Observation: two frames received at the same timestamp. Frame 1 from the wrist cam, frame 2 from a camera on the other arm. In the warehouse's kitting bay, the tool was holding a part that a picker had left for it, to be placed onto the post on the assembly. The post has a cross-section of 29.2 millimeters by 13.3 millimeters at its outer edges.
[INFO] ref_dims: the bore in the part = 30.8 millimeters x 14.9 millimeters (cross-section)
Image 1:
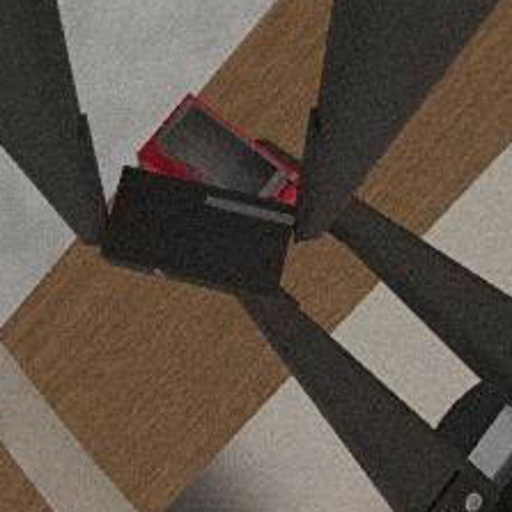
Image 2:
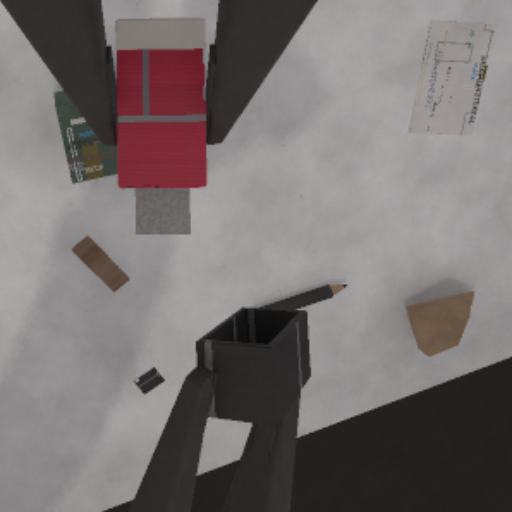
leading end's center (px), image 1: [200, 242]
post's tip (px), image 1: [220, 154]
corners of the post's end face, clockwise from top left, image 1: [190, 96], [287, 170], [251, 213], [154, 138]
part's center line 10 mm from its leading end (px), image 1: [199, 235]
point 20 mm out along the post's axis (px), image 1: [221, 128]
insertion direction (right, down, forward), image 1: [0.03, 0.19, 0.98]
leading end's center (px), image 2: [255, 324]
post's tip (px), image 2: [163, 227]
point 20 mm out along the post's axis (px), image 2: [164, 303]
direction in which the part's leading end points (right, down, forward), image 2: [-0.05, -1.00, 0.04]
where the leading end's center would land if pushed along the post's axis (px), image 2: [253, 232]
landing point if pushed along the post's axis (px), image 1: [201, 259]
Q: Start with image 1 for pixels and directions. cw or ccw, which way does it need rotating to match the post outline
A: cw
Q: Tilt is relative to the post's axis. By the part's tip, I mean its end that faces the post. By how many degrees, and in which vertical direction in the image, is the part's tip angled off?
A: 2.3° up
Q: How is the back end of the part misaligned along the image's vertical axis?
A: Tilted down
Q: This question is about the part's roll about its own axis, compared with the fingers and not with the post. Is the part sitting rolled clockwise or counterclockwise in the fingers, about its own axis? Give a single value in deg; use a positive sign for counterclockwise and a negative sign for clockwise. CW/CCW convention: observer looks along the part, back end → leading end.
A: -15.4
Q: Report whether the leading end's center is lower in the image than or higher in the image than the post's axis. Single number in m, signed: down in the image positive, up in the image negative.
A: 0.0250
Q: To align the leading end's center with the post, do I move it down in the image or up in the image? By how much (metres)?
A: 0.0250 m up
